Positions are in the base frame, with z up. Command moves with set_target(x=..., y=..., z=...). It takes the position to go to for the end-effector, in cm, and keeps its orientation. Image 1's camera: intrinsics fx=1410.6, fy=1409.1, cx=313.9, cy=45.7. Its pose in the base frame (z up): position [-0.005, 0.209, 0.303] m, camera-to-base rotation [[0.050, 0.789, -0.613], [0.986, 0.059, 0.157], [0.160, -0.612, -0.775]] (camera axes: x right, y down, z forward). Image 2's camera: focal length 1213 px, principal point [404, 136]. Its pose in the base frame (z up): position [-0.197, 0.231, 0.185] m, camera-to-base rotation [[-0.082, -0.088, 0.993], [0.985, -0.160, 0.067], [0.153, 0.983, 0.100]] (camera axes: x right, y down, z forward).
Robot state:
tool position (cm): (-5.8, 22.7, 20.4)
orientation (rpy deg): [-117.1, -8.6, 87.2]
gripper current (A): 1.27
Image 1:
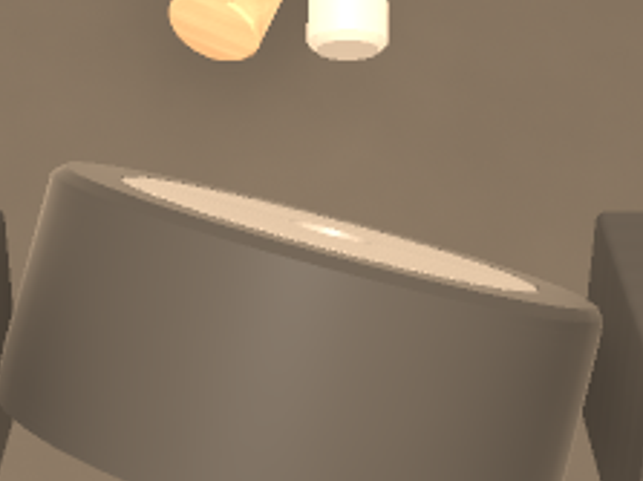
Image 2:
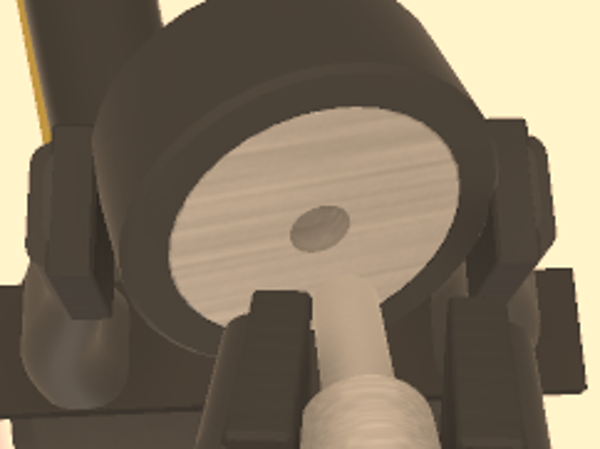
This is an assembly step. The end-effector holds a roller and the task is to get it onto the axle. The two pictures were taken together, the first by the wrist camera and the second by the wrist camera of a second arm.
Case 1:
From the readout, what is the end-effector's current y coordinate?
22.7 cm

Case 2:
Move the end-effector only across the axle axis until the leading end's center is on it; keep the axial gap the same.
set_target(x=-5.8, y=22.8, z=20.4)

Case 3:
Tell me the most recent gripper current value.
1.27 A
